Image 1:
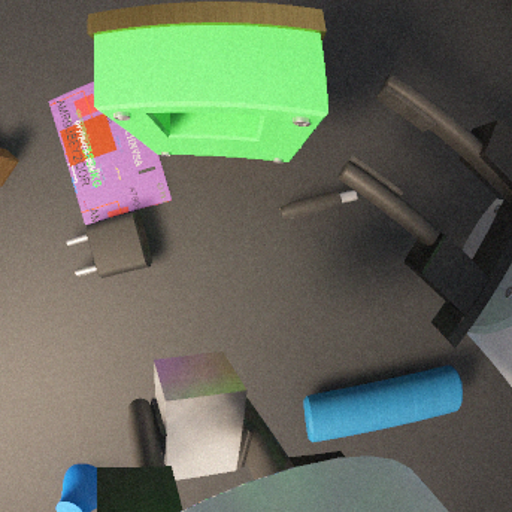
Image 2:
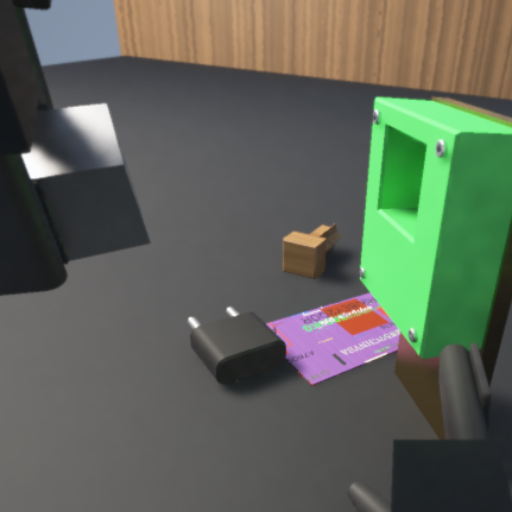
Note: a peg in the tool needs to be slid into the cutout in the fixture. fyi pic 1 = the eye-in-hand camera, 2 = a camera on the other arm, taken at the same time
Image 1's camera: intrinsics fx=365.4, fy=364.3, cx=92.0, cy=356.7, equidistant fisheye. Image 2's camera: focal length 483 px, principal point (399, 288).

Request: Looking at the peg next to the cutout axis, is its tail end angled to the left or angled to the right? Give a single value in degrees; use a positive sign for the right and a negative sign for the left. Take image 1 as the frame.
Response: 5

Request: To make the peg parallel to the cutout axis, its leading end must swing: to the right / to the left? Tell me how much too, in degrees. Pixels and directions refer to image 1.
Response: right, 5 degrees

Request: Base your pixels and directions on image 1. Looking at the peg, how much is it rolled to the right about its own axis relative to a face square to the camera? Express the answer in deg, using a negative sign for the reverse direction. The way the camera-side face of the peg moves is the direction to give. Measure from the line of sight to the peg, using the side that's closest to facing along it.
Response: 14

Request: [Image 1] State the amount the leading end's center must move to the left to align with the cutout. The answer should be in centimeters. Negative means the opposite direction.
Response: 0.0

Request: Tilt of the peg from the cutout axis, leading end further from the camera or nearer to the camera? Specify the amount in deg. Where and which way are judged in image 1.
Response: nearer, 9 degrees

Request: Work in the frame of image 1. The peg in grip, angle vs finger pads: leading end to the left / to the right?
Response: left

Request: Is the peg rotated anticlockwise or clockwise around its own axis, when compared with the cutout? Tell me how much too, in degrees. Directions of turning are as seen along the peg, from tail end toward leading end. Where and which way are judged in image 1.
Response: clockwise, 22 degrees

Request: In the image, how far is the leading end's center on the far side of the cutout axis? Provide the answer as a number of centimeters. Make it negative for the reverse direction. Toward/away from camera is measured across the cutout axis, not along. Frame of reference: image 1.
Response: -0.2

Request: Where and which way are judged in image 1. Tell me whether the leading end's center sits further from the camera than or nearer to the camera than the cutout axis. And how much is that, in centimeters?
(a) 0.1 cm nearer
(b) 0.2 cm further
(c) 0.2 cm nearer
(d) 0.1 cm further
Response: c
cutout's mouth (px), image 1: (209, 127)
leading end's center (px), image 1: (197, 373)
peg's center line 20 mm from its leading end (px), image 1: (196, 423)
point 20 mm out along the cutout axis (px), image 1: (209, 194)
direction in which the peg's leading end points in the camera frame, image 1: [-0.14, -0.87, -0.47]
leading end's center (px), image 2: (129, 175)
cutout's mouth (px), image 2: (398, 181)
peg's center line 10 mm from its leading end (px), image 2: (82, 182)
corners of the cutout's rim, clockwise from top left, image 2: (386, 127), (425, 147), (412, 239), (378, 209)
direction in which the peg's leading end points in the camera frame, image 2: [0.87, -0.27, 0.40]
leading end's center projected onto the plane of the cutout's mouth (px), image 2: (400, 175)
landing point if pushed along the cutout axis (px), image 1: (210, 125)
